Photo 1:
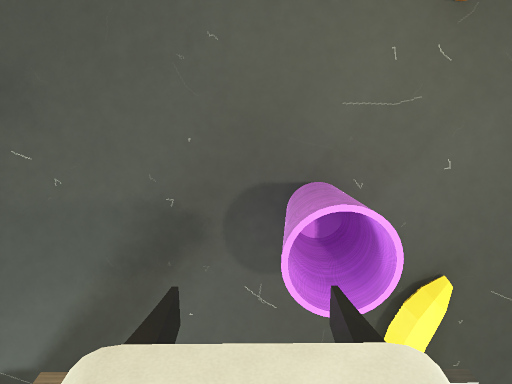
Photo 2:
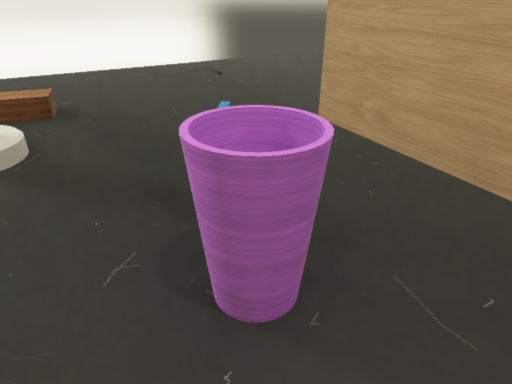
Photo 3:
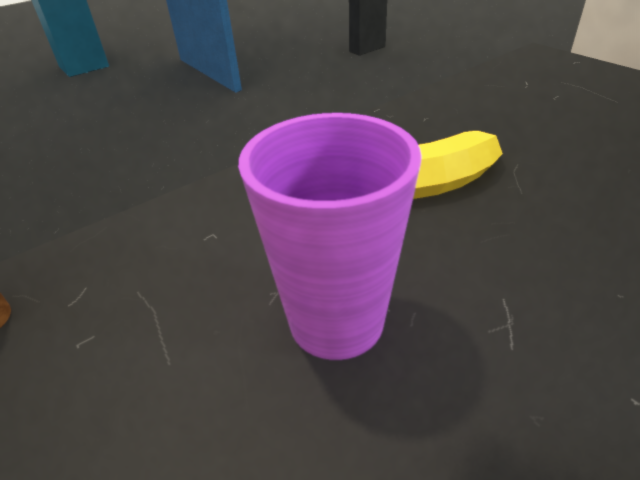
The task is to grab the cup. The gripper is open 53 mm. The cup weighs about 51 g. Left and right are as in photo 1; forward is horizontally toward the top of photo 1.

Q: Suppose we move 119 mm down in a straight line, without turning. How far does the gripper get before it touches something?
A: About 70 mm
